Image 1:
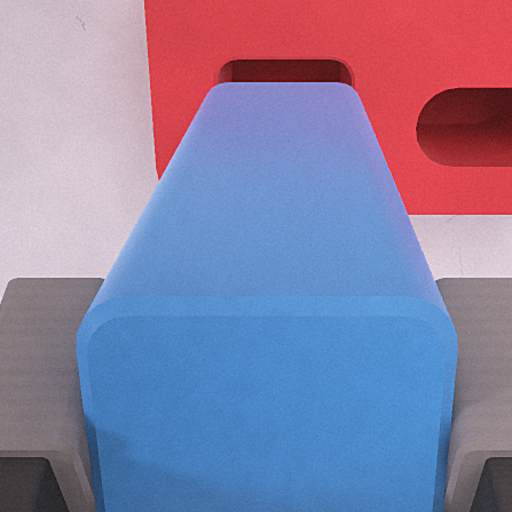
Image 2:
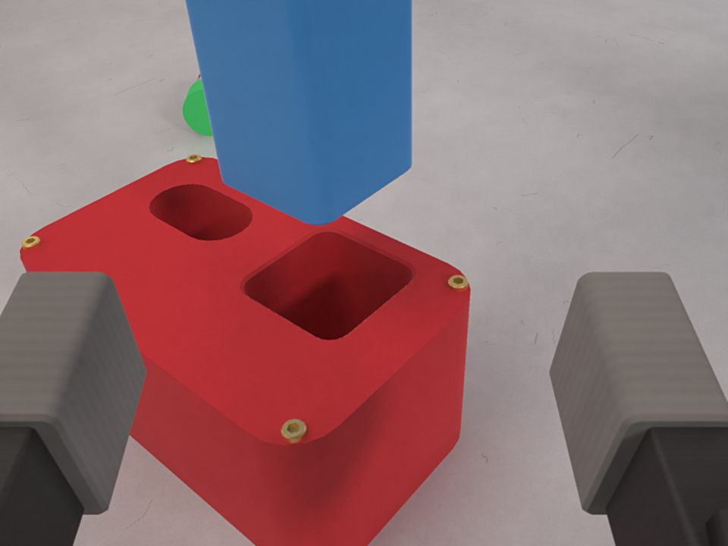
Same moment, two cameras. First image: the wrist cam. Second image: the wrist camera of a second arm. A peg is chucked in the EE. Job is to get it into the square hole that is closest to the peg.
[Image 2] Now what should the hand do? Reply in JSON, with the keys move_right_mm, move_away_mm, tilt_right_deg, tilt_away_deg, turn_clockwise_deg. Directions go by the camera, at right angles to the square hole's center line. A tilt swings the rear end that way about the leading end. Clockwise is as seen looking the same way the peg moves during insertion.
{"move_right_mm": 0.0, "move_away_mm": 0.0, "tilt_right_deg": 0, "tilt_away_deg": 0, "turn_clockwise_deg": 0}
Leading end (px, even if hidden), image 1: (283, 158)
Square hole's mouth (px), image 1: (284, 127)
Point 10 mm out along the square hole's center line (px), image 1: (284, 137)
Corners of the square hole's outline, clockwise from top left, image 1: (215, 60), (352, 60), (348, 191), (220, 191)
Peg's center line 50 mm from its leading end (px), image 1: (278, 245)
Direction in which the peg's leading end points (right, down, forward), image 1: [0.00, -0.40, 0.92]
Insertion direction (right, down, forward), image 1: [0.00, -0.40, 0.92]
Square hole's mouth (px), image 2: (328, 278)
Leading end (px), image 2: (317, 174)
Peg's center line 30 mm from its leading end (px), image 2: (303, 35)
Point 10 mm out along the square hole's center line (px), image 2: (324, 244)
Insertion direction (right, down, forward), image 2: [0.04, 0.78, 0.63]
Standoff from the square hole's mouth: 29 mm
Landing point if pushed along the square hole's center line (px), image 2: (328, 278)
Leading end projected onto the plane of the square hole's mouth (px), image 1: (284, 127)
